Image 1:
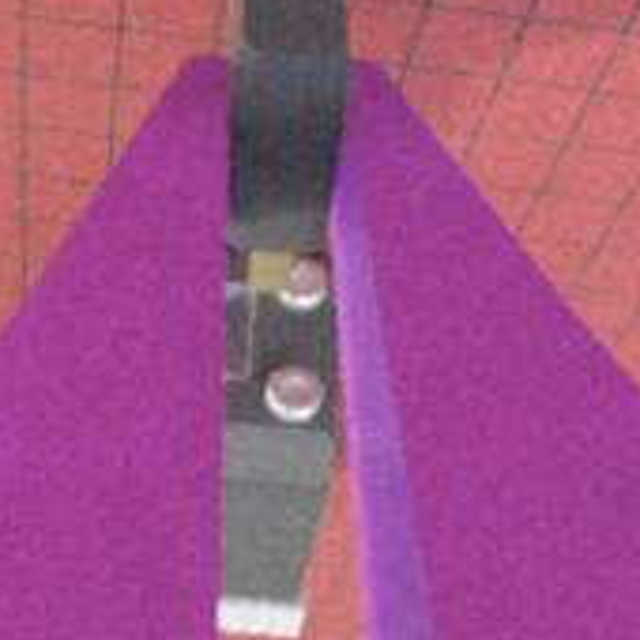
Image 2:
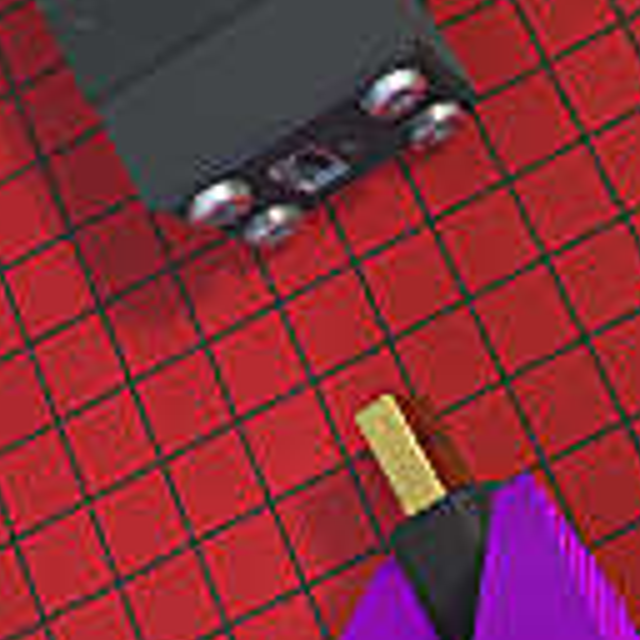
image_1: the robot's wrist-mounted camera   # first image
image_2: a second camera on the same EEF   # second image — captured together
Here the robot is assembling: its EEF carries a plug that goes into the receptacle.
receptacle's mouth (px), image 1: (229, 329)
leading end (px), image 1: (269, 244)
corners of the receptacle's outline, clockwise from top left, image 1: (213, 283), (253, 287), (246, 376), (204, 373)
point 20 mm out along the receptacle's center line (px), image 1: (237, 247)
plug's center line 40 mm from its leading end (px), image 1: (292, 10)
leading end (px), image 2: (391, 404)
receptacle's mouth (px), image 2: (311, 170)
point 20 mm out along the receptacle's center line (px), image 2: (393, 323)
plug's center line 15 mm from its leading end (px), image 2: (461, 532)
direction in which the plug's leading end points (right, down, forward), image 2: [-0.50, -0.81, 0.29]
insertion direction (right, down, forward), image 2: [-0.49, -0.83, 0.27]
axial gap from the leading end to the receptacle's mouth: 28.2 mm
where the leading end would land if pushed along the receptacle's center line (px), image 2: (272, 178)
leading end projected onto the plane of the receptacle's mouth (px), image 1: (253, 362)

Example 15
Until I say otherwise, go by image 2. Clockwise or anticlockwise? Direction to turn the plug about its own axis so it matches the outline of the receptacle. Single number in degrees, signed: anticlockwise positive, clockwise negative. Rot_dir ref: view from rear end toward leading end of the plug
-3

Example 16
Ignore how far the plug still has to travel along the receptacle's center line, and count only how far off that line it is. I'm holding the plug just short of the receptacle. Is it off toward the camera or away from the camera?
It's off toward the camera.

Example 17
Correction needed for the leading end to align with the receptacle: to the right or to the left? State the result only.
right

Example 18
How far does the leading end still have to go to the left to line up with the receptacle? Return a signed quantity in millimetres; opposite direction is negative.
-4.2

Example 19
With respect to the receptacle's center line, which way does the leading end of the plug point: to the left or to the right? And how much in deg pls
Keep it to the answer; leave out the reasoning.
left, 1°

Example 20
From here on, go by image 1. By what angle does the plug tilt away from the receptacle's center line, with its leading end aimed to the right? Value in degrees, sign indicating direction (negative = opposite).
1

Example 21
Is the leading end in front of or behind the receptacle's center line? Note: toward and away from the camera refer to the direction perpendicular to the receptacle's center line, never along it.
in front

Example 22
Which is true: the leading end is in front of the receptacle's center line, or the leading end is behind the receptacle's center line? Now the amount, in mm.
in front, 4.1 mm
